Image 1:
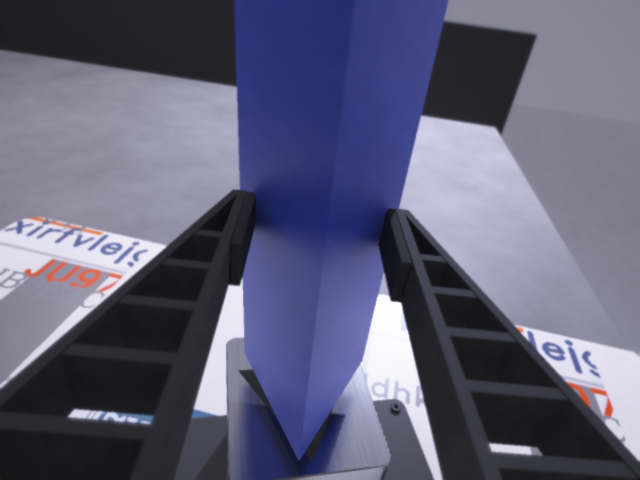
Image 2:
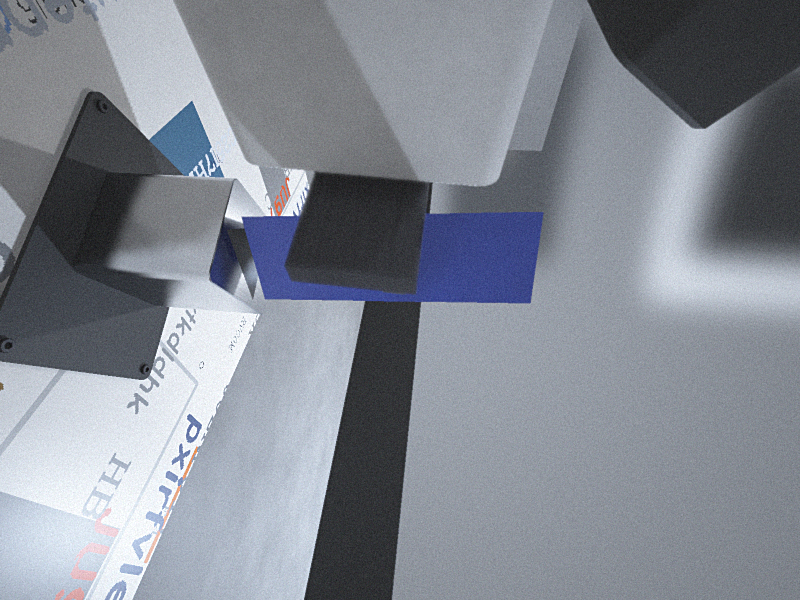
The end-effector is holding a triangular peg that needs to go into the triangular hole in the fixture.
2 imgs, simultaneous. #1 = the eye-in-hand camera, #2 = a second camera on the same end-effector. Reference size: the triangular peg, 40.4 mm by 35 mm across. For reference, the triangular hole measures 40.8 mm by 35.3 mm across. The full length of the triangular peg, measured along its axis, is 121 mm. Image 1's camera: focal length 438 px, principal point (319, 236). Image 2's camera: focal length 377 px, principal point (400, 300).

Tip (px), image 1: (302, 387)
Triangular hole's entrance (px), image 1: (300, 394)
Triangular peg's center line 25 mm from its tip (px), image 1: (308, 336)
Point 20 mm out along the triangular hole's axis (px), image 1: (306, 353)
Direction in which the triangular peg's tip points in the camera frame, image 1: [-0.09, 0.79, 0.61]
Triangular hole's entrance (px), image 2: (251, 252)
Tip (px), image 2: (264, 249)
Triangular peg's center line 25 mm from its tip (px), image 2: (315, 249)
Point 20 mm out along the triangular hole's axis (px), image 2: (291, 255)
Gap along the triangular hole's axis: 8.1 mm
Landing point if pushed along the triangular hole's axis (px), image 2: (248, 248)
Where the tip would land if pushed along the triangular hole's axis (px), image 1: (300, 402)
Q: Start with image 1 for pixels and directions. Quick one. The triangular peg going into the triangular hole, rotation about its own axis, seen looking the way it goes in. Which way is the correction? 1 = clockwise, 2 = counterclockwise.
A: 2
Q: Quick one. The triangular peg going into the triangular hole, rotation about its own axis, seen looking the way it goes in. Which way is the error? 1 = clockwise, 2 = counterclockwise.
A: 1
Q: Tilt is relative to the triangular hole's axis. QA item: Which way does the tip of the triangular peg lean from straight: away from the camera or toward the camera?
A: The tip leans 4° away from the camera.
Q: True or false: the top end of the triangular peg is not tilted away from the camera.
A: True
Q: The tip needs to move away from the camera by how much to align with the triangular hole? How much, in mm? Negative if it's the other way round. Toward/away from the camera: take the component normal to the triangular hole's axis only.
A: +3.4
